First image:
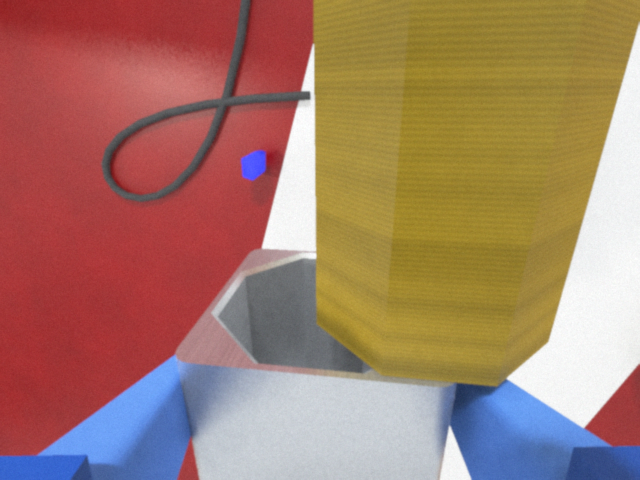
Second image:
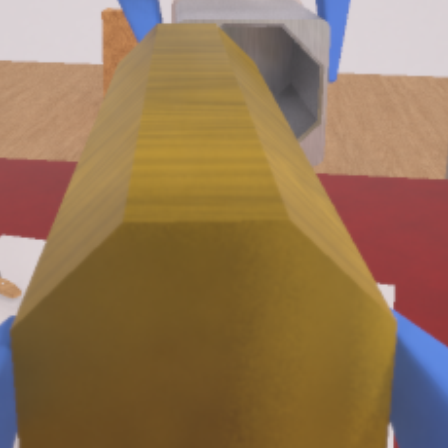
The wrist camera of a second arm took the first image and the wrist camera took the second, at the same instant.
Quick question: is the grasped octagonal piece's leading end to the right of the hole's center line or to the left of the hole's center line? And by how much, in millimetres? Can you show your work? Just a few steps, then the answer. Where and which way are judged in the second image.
Tip at [186, 90], hole at [252, 95]
Gap along the axis ≈ 0.1 mm
Pushed straight in, it lands at [186, 90]
Its miss has a component of 65.2 px to the left
Scale that way ≈ 3.52 px/mm
Offset = 65.2 / 3.52 = 18.5 mm
Answer: left, 18.5 mm
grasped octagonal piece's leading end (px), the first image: [422, 307]
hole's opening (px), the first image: [325, 296]
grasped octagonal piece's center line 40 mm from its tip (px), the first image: [450, 73]
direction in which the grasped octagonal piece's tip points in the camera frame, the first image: [0.00, 0.92, 0.38]
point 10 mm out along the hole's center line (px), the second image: [255, 103]
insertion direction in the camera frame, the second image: [-0.05, -0.26, 0.96]
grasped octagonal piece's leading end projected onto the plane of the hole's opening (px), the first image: [422, 307]
